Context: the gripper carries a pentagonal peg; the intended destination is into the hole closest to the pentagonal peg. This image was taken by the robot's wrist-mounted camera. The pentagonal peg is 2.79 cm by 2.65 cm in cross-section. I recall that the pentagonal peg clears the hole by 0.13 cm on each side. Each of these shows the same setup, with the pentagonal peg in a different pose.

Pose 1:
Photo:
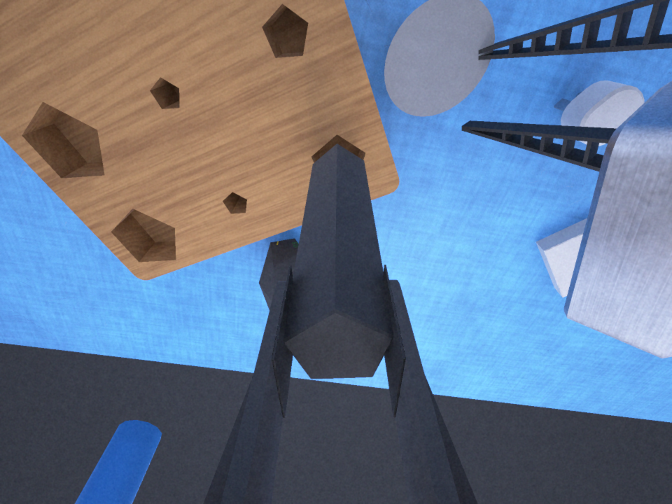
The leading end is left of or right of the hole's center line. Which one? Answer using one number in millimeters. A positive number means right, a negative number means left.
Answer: -0.1
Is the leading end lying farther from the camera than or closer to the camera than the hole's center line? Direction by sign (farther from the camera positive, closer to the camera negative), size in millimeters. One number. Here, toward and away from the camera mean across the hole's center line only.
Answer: -0.3
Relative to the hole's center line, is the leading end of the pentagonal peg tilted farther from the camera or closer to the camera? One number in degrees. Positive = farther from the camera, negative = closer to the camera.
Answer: -1
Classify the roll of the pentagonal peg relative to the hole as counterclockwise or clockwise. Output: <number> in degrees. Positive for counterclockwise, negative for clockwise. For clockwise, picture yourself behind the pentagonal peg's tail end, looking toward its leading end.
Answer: 0
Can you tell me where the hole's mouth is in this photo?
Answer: (338, 163)
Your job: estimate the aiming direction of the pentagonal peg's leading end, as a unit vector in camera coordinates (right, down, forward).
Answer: [0.01, -0.59, 0.81]

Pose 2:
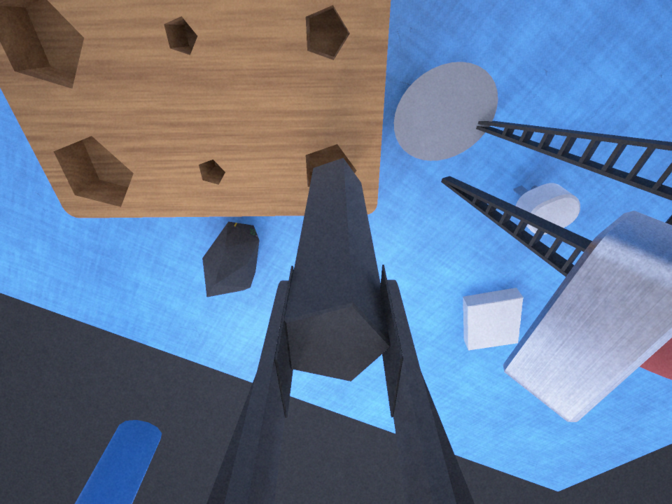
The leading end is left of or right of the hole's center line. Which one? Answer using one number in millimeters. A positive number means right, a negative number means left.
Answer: 3.7
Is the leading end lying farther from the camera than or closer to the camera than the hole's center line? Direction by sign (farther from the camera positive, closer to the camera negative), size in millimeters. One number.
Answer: 2.3
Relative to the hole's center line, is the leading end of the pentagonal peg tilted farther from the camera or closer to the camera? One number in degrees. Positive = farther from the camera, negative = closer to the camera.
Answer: 2
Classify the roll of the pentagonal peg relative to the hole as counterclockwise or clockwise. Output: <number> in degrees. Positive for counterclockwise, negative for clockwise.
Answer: 0
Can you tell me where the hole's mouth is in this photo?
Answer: (329, 170)
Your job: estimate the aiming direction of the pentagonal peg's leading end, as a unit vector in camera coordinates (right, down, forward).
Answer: [0.01, -0.53, 0.85]

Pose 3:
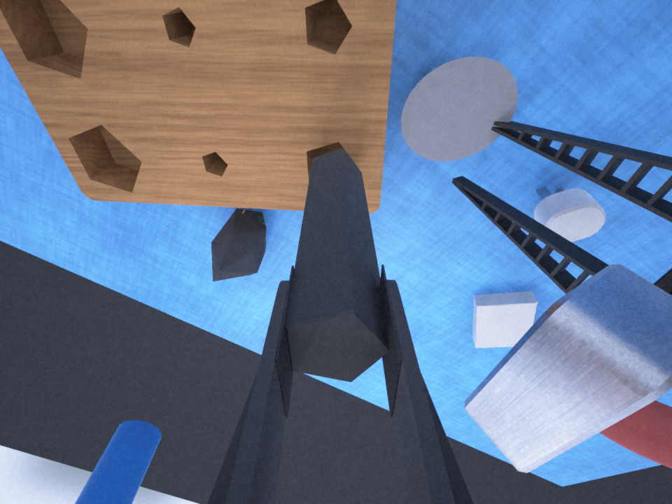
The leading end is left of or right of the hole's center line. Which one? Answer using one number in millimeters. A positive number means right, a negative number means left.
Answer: 3.2
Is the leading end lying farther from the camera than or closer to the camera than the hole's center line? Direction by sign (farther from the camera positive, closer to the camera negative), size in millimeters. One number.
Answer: -1.8
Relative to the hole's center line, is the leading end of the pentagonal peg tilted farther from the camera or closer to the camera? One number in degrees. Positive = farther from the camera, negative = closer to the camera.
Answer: 6
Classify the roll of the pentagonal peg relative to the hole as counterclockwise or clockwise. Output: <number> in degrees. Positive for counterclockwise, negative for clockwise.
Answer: 0
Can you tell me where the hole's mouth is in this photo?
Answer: (330, 168)
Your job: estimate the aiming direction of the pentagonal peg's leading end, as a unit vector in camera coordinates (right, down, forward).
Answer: [0.00, -0.57, 0.82]

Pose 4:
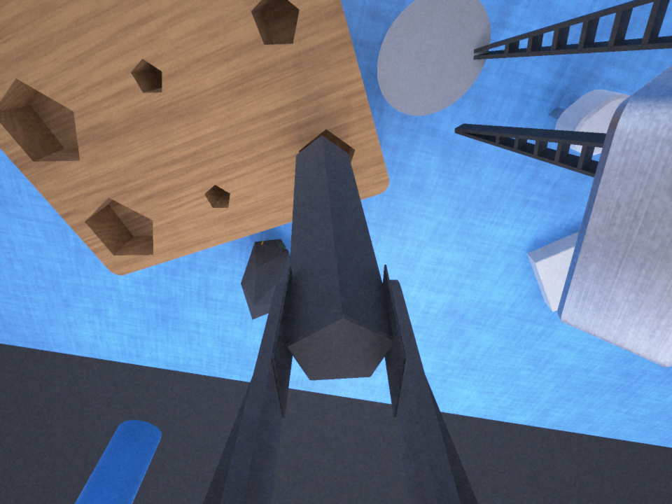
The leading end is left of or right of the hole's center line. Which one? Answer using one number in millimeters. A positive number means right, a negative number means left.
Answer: -2.4
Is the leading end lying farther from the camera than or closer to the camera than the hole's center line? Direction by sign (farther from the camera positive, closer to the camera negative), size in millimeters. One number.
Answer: 0.0
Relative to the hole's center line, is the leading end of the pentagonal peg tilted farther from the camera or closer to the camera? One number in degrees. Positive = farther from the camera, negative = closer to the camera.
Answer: -4
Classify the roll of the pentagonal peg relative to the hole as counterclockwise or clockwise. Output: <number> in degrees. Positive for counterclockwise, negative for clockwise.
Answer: -2
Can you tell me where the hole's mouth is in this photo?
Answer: (327, 159)
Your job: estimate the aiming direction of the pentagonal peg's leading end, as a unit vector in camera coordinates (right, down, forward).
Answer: [-0.07, -0.62, 0.78]
